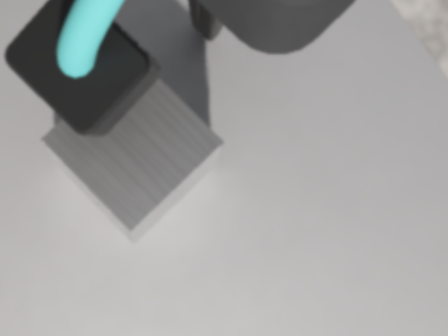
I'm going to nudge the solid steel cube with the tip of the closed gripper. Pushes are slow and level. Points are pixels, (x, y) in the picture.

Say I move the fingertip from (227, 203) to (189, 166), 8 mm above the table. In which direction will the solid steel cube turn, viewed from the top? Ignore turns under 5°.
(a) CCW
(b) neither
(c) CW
a
